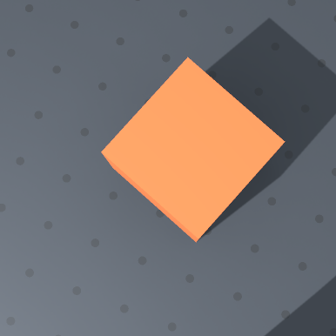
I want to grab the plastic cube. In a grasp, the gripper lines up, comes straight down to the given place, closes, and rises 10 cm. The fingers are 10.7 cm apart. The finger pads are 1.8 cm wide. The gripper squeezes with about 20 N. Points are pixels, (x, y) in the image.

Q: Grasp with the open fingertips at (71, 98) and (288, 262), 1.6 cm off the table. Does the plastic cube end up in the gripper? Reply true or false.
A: true
